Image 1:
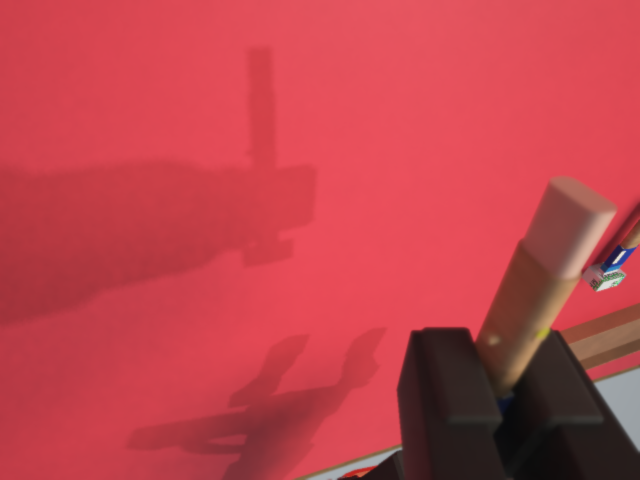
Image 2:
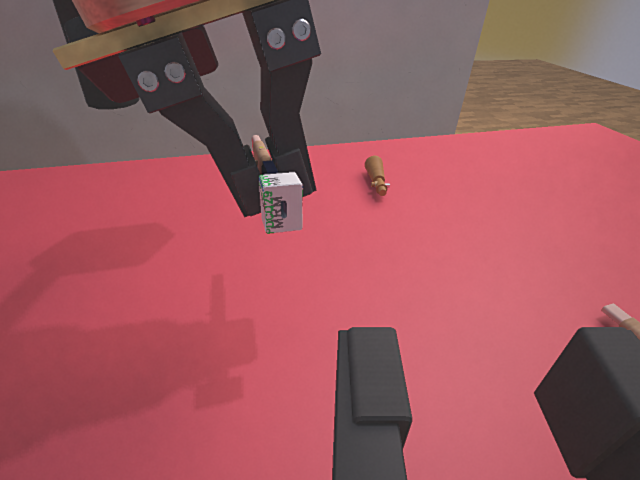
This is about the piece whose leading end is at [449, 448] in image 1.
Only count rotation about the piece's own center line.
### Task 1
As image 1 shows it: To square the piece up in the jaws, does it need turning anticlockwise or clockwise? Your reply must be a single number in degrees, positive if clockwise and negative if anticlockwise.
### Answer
16

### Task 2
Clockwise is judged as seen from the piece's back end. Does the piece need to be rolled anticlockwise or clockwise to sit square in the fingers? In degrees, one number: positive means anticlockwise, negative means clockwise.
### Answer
-16

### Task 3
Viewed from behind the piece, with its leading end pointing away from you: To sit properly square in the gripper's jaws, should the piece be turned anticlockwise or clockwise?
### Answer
clockwise

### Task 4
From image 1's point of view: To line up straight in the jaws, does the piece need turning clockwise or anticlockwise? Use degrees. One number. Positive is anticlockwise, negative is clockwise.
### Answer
-16

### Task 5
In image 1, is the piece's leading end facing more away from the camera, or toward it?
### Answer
away
